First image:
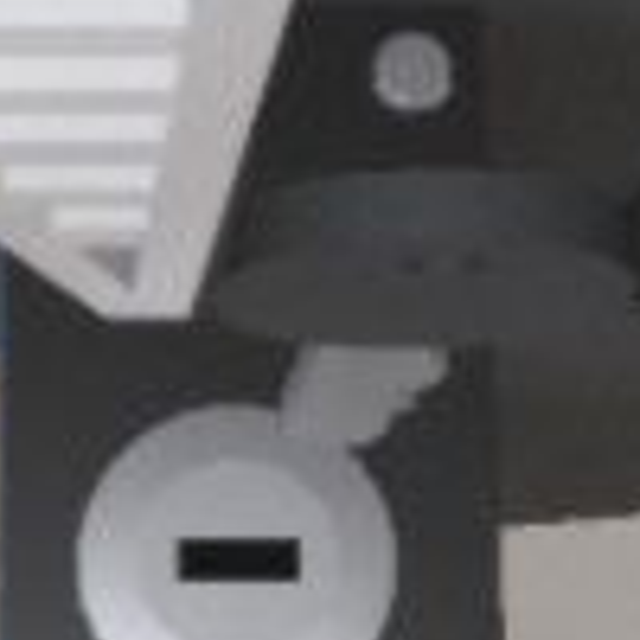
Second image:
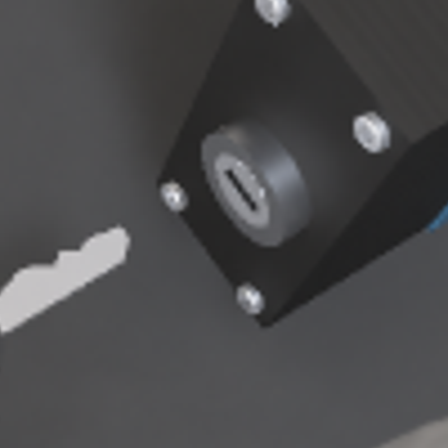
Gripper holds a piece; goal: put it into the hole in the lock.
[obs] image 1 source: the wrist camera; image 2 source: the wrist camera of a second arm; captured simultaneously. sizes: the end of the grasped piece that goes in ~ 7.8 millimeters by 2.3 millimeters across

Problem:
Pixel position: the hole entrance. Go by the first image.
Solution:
(237, 560)
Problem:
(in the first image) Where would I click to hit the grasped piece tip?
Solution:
(342, 427)
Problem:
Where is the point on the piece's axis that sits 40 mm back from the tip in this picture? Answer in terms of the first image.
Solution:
(431, 248)
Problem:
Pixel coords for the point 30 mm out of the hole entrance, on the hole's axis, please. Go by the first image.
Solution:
(275, 473)
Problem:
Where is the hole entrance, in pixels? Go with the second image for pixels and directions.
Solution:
(242, 190)
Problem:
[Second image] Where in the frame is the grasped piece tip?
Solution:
(123, 234)
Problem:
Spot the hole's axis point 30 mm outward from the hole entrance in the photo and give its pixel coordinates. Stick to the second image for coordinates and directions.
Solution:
(92, 282)
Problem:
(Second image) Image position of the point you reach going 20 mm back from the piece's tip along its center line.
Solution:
(24, 295)
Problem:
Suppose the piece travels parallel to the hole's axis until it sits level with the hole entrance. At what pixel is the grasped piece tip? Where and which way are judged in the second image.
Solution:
(217, 178)
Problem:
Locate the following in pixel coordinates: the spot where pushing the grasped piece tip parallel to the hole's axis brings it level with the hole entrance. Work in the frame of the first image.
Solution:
(312, 486)
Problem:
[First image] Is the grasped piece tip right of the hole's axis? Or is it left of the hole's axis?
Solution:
Right
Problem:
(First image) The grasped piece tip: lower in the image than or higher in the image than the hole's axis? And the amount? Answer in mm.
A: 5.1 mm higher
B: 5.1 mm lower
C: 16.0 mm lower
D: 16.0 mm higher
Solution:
A
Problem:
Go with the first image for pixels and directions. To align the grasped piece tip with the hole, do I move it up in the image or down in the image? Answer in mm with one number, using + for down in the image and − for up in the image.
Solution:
5.1
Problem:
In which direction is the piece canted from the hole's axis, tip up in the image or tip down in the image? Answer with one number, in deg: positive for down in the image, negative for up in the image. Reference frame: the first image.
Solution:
0
